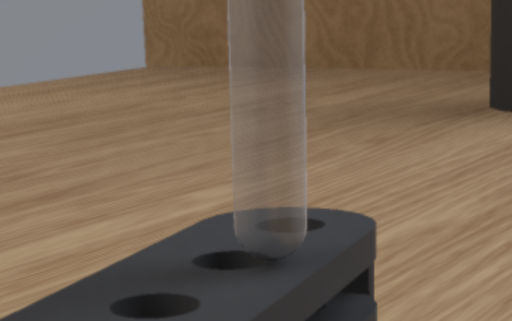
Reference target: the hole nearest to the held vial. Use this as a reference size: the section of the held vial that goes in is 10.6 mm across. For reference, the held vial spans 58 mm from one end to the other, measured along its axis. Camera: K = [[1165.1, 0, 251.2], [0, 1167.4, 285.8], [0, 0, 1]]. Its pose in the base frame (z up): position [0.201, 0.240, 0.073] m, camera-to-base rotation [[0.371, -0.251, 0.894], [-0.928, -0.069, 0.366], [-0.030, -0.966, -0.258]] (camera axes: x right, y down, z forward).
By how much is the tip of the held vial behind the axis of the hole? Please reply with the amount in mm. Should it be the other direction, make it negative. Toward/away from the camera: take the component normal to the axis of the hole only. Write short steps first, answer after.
Lower end at (271, 259), hole at (231, 259)
Gap along the axis ≈ 0.7 mm
Pushed straight in, it lands at (271, 264)
Its miss has a component of 5.3 px toward the viewer
Scale that way ≈ 1.61 px/mm
Offset = 5.3 / 1.61 = 3.3 mm
Answer: -3.3
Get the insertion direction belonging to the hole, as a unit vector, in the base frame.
[0.00, 0.00, -1.00]
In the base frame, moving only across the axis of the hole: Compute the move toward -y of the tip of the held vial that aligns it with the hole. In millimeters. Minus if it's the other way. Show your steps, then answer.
Move to the right ≈ -5.9 mm, along [0.38, -0.93, 0.00]
Move away from the viewer ≈ 3.3 mm, along [0.93, 0.38, 0.00]
y: -5.9 × -0.93 + 3.3 × 0.38 = 6.7 mm
Answer: -6.7
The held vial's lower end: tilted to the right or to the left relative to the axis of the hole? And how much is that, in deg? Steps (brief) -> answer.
Lower end at (271, 259)
30 mm back along its center line: (266, 50)
If it were straight, that would be at (265, 50)
The difference has a component of 0.9 px to the right
At about 7.15 px/mm, that's 0.9 / 7.15 = 0.1 mm
Its top leans asin(0.1 / 30) = 0° that way
Answer: 0°
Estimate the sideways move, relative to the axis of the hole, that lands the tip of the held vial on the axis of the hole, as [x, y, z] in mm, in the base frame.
[0.8, 6.7, 0.0]
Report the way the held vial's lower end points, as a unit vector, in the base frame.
[-0.01, 0.00, -1.00]
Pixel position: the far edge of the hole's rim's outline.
(231, 250)
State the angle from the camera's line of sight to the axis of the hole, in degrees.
76°
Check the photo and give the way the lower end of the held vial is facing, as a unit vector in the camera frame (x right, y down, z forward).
[0.03, 0.97, 0.25]
